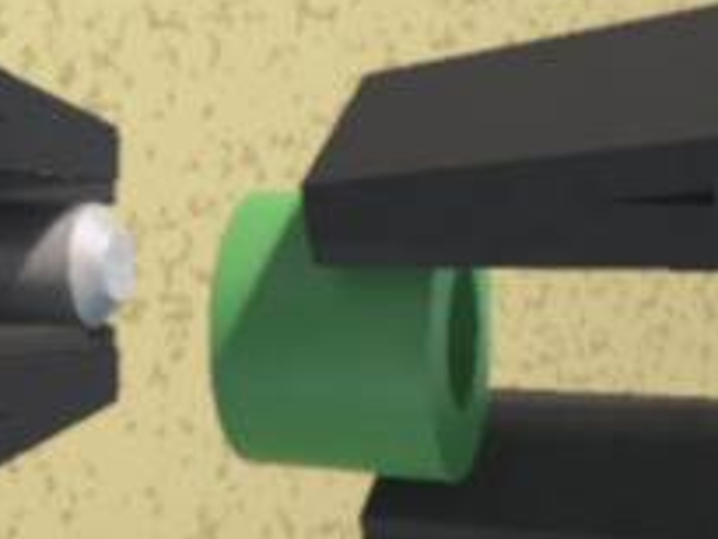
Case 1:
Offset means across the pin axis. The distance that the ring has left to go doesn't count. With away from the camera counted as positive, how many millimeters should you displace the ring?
-2.5 mm

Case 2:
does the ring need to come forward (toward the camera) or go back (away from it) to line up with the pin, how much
forward, 2.5 mm

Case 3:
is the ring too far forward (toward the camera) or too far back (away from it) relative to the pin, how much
too far back, 2.5 mm

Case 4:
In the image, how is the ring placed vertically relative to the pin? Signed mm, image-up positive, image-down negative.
-4.5 mm
